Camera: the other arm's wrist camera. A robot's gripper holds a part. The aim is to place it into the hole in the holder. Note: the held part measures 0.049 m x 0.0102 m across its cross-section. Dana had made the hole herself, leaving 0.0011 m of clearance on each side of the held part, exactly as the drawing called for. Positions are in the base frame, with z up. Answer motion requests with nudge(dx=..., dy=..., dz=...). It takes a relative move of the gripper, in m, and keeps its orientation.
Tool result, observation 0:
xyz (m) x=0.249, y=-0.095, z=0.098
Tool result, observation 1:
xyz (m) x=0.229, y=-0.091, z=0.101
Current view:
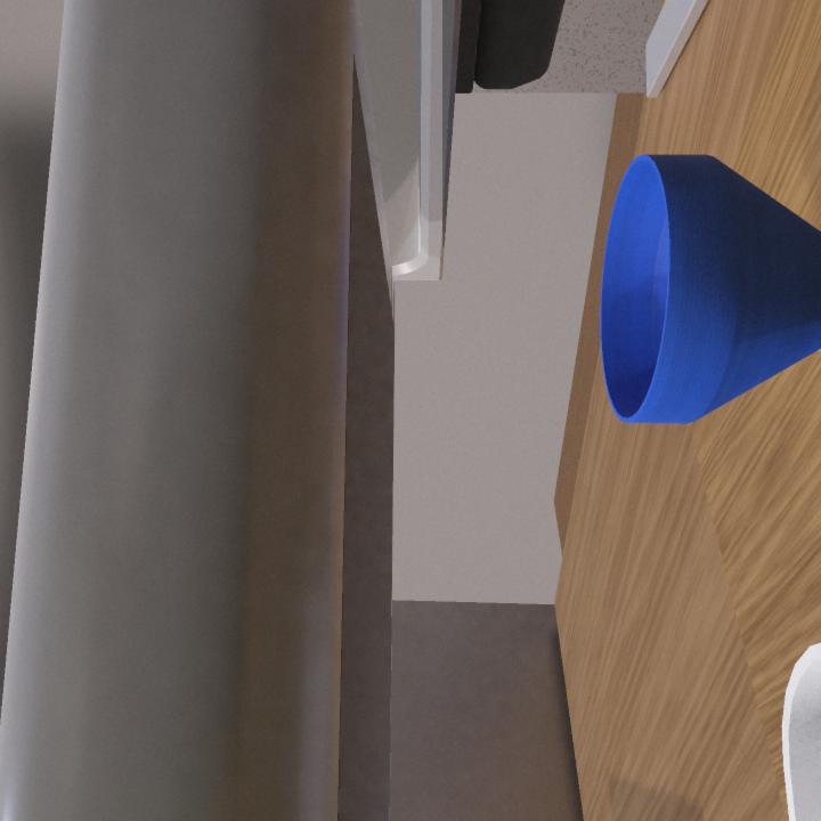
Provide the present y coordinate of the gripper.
-0.091 m
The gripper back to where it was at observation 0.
nudge(dx=0.020, dy=-0.004, dz=-0.003)
